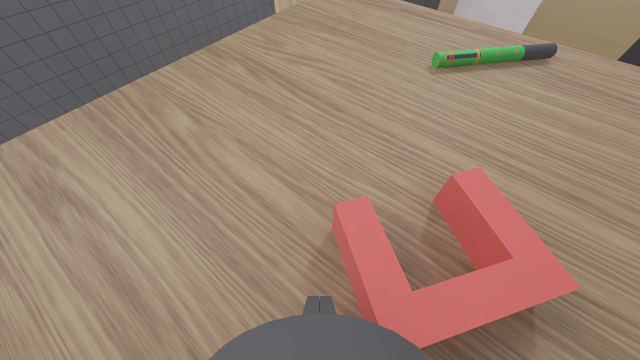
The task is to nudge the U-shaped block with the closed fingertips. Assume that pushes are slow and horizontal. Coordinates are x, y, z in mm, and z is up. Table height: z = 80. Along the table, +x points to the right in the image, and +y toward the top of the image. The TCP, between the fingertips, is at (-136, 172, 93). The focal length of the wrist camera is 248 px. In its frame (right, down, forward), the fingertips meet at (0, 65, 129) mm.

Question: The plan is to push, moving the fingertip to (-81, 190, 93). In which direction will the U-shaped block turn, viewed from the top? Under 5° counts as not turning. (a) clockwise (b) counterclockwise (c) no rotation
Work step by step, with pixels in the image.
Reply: The push goes from (319, 305) to (417, 270).
In the image, it goes mostly right.
The center of mass is at (441, 264).
The push's line passes through the center of mass.
Pushing right, through the center of mass, slides it with almost no turn.
Answer: c
